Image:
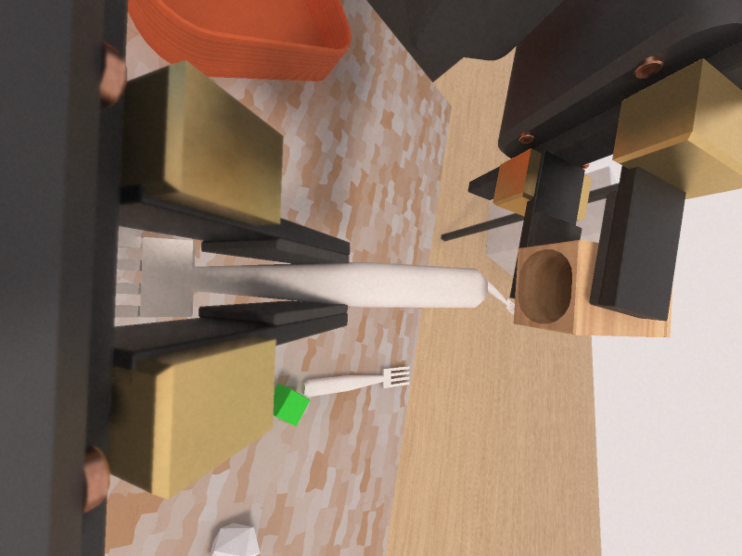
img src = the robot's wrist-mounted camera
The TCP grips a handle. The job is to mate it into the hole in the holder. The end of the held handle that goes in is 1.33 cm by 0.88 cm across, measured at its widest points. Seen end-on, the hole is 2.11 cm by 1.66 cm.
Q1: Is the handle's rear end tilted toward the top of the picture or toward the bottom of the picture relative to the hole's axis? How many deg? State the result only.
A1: 2.6° down
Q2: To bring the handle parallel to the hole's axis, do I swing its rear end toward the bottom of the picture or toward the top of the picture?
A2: up
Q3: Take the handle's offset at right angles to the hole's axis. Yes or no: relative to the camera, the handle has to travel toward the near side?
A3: Yes
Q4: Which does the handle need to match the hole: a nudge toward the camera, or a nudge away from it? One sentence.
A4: It needs a nudge toward the camera.
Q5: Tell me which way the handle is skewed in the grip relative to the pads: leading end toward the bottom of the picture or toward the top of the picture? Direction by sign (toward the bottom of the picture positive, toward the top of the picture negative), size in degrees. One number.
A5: 0.0
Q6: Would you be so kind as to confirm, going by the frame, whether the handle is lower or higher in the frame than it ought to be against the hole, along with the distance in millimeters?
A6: Lower, 2 mm
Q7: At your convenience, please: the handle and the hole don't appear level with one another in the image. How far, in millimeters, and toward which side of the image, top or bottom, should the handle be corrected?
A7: Toward the top, 2 mm
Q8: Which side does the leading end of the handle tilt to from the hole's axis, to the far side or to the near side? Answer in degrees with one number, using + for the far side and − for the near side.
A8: -0.1
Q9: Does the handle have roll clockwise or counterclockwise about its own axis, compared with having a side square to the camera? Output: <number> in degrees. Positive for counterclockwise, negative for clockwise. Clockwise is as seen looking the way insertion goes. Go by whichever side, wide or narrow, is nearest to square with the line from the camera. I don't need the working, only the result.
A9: 0.0
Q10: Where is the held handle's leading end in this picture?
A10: (482, 288)
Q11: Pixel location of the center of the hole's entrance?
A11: (542, 286)
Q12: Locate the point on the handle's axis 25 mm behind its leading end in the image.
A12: (416, 286)
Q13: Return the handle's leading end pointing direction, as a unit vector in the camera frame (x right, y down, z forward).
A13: [0.95, 0.03, 0.31]
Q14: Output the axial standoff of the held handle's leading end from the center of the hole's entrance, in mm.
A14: 4
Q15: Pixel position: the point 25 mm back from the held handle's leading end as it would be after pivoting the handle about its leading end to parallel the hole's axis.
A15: (417, 282)
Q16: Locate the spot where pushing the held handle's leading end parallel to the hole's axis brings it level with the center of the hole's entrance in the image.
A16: (492, 289)
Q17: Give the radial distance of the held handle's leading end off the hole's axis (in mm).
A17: 19
